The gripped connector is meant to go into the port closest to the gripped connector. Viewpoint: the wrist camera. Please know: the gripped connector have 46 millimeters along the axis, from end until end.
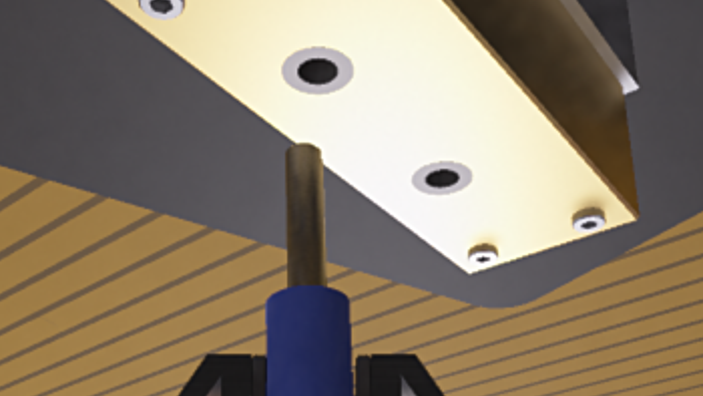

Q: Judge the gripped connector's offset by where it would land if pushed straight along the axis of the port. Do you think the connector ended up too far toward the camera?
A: Yes
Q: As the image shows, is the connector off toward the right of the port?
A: No
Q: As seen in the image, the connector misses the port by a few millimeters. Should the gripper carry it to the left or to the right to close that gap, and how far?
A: To the right, 2 mm
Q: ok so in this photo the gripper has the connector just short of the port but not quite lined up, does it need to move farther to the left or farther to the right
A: farther to the right
